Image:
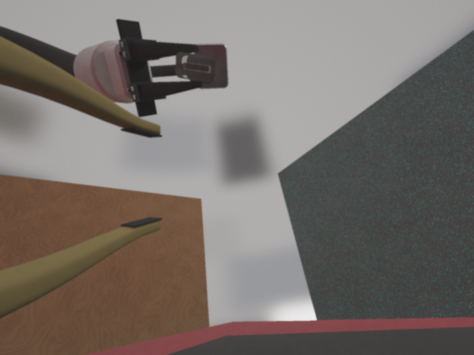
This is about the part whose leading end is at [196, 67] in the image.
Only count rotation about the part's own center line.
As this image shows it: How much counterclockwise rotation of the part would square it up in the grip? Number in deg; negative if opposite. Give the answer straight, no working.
10.0
